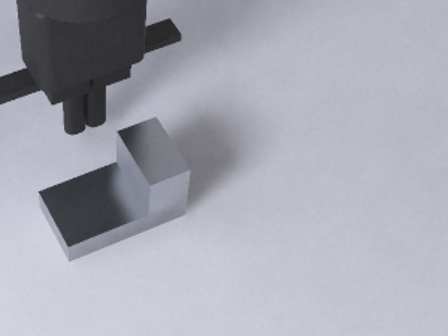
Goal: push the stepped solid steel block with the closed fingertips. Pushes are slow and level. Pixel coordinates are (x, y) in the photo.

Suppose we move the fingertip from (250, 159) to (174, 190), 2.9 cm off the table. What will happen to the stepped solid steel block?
It slides, and turns clockwise by about 20° (seen from above).
